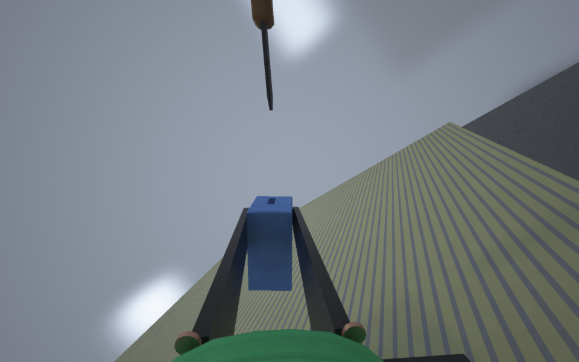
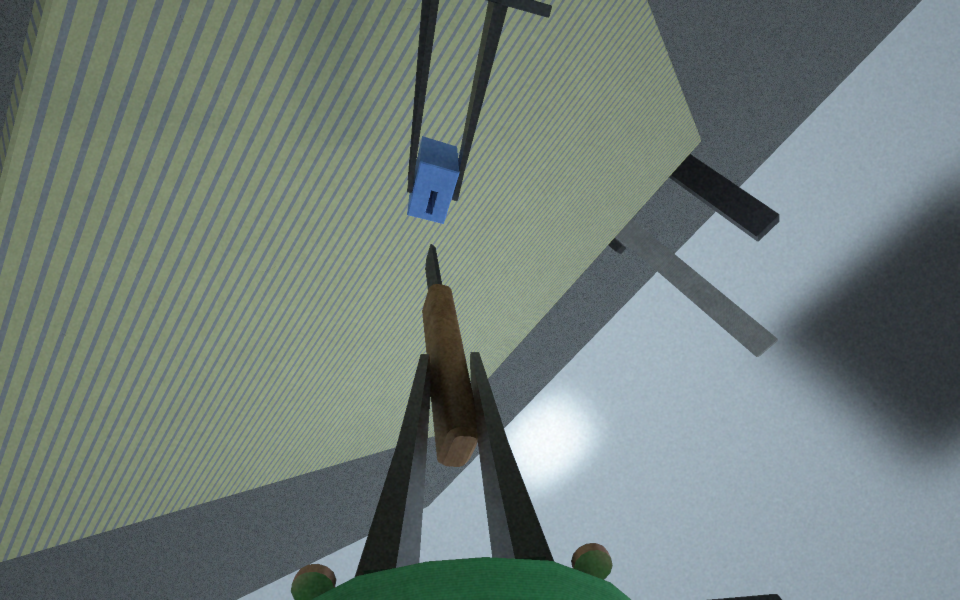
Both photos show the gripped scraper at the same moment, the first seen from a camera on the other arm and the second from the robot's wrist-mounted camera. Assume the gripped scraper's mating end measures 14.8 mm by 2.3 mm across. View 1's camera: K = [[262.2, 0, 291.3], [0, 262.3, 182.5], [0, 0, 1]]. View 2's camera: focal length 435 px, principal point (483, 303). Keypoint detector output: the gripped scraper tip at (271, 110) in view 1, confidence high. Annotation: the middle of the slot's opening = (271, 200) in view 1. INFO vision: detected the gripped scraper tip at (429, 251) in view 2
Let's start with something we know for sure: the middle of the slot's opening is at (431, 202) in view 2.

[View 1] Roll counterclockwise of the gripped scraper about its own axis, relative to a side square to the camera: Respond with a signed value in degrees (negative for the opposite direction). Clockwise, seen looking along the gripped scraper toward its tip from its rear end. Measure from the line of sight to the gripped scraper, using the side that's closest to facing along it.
-5
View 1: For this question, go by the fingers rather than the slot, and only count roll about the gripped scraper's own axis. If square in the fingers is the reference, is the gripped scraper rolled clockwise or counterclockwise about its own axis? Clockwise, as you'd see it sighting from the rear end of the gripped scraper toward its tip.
Clockwise
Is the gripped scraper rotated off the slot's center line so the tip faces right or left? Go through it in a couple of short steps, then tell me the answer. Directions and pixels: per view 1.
Tip at (271, 110)
50 mm back along its center line: (263, 23)
If it were straight, that would be at (270, 25)
The difference has a component of 6.5 px left
At about 1.67 px/mm, that's 6.5 / 1.67 = 3.9 mm
Its rear end leans asin(3.9 / 50) = 4° that way, so its tip points right
Answer: Right
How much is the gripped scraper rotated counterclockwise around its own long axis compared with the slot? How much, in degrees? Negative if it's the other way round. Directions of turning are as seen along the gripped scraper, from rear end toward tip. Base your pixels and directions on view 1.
-1
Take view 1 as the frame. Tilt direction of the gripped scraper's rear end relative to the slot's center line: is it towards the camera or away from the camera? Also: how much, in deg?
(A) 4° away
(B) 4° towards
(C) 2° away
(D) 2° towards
B
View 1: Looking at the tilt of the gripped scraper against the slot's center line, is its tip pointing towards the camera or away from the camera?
Away
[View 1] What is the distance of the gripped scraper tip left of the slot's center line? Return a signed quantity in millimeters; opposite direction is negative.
-0.2
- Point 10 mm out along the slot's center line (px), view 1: (271, 186)
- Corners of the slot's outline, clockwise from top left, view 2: (431, 190), (437, 192), (431, 214), (425, 212)
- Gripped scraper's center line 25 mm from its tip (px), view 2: (432, 273)
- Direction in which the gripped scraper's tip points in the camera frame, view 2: [-0.17, -0.58, 0.80]
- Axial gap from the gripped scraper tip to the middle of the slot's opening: 59.2 mm
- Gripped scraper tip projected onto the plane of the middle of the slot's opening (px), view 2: (430, 205)
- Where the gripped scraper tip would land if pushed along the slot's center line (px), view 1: (271, 199)
